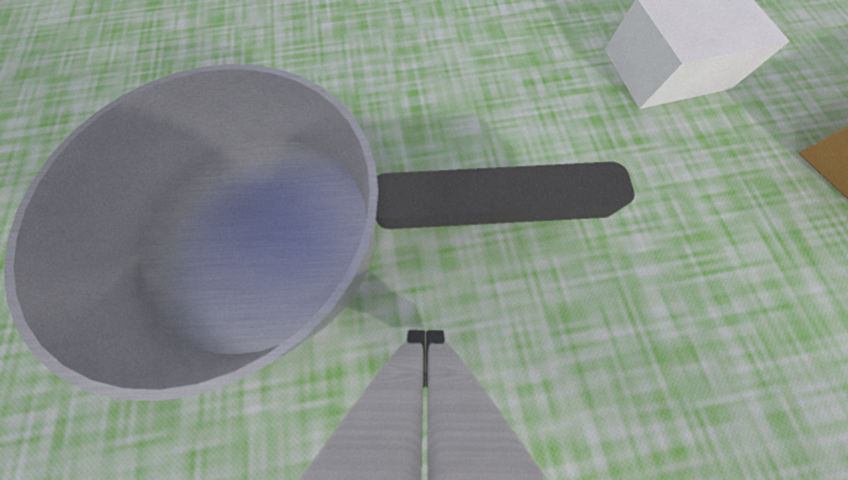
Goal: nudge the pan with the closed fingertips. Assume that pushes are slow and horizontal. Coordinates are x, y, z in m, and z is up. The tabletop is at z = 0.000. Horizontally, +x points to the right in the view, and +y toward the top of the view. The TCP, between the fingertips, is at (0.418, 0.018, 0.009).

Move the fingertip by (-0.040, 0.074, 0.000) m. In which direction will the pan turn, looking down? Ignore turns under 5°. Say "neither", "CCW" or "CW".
CCW

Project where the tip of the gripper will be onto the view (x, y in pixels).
(354, 200)

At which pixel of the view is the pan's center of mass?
(256, 225)

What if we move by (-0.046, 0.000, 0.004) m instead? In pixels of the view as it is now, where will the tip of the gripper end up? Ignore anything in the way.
(328, 337)

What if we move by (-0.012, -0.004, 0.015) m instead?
(397, 348)
